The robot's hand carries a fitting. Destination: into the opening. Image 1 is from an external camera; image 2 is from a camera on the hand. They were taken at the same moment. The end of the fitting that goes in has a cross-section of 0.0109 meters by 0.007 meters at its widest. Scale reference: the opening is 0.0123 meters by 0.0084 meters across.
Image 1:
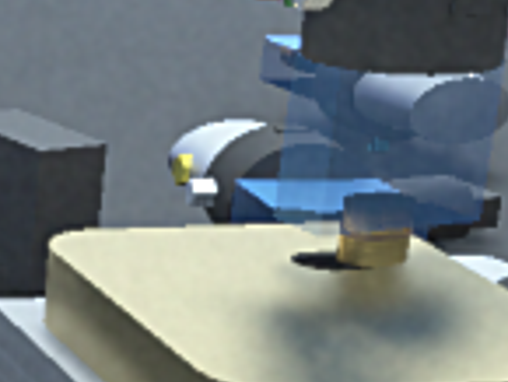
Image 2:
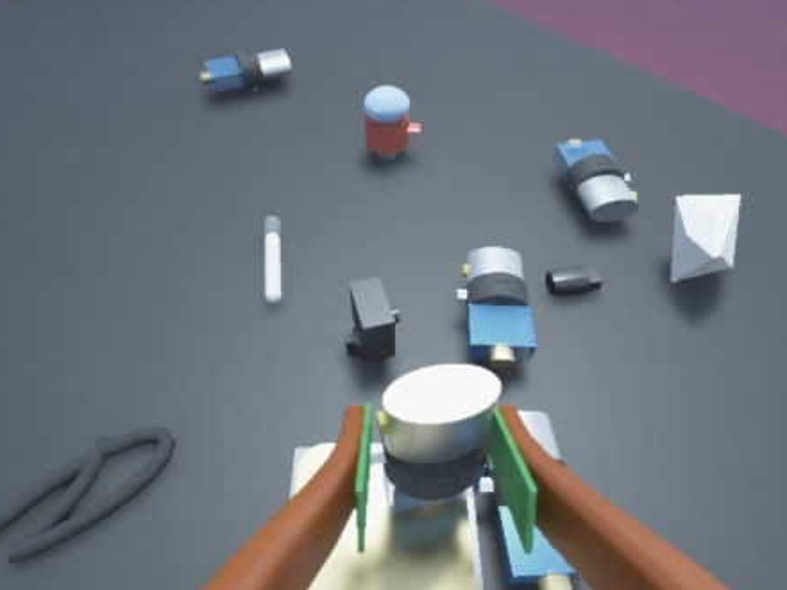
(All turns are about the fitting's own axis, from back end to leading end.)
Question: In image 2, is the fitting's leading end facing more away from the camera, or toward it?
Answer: Away

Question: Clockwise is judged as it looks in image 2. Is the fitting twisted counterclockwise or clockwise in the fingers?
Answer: Counterclockwise

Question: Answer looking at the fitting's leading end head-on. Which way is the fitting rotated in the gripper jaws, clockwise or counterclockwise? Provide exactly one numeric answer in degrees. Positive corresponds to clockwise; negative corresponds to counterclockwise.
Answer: 12

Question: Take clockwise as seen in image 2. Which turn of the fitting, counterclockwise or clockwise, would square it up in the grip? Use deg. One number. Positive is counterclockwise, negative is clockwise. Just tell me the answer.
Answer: -12

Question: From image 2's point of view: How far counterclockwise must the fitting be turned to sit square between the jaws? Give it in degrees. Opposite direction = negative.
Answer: -12
